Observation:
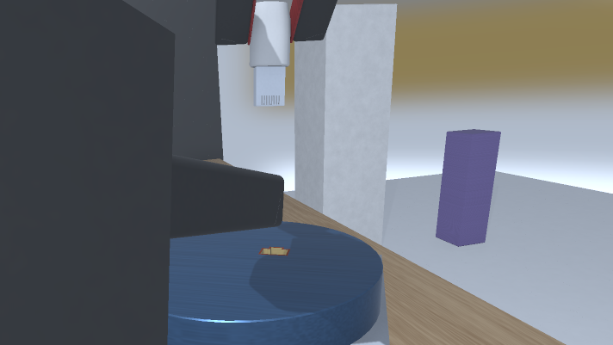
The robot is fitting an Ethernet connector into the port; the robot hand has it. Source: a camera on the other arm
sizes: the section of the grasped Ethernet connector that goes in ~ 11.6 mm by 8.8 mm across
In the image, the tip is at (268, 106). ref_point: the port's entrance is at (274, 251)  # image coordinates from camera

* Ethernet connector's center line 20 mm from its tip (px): (269, 53)
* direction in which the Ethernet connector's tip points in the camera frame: [0.01, 0.96, 0.29]
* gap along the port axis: 66.6 mm
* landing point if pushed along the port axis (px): (272, 257)
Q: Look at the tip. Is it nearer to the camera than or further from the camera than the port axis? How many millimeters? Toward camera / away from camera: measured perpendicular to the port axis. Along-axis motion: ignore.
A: 7.7 mm nearer
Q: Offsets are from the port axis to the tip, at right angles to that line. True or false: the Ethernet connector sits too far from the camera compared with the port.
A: False
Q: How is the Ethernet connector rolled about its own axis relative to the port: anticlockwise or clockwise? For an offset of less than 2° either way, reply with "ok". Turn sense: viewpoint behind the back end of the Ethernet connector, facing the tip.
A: anticlockwise
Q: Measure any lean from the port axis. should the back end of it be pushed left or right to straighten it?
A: left
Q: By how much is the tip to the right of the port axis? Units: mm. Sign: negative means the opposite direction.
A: -1.1
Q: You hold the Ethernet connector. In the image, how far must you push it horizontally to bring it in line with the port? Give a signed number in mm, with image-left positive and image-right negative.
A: -1.1 mm
